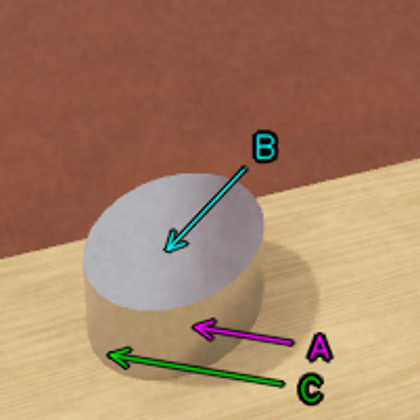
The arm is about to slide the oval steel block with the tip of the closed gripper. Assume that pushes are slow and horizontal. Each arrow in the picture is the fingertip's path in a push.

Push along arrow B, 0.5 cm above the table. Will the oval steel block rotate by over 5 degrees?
Yes.
